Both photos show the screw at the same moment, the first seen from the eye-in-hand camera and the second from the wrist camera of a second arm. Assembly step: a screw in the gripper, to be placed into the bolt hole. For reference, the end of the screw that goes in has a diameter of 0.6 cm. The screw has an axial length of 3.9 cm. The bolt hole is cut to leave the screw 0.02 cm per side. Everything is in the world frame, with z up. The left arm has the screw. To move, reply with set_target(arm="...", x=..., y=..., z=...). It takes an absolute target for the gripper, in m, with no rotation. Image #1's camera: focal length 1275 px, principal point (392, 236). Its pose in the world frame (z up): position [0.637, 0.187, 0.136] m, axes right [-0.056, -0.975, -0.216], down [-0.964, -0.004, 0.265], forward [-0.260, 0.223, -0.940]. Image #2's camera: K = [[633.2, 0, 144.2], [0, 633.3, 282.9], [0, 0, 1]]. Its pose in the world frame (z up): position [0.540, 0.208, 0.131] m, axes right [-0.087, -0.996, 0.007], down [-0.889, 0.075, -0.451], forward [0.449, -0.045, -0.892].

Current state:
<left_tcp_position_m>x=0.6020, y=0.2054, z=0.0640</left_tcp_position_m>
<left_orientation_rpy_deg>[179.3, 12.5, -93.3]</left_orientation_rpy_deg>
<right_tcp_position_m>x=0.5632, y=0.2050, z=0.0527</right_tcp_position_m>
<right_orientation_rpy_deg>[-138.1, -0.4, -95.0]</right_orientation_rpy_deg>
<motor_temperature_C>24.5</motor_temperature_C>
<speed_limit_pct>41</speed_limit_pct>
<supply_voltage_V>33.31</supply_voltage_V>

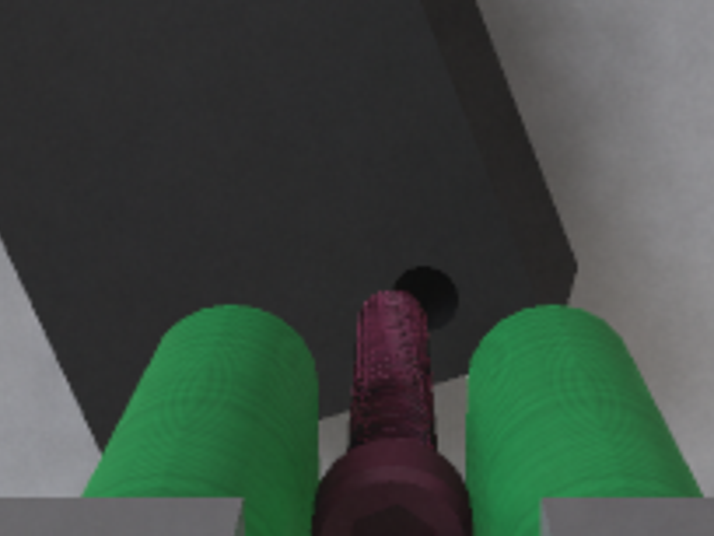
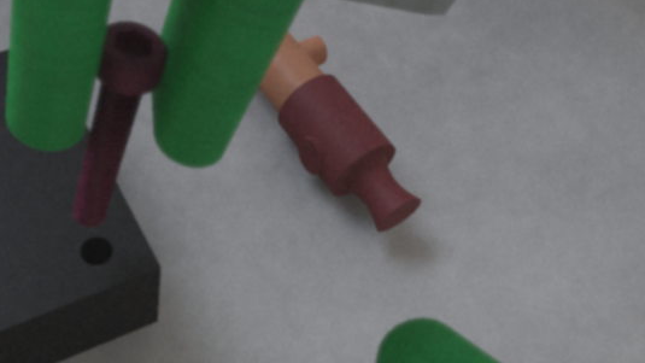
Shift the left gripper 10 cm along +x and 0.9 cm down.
set_target(arm="left", x=0.7020, y=0.2054, z=0.0550)
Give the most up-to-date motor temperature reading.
24.5 C
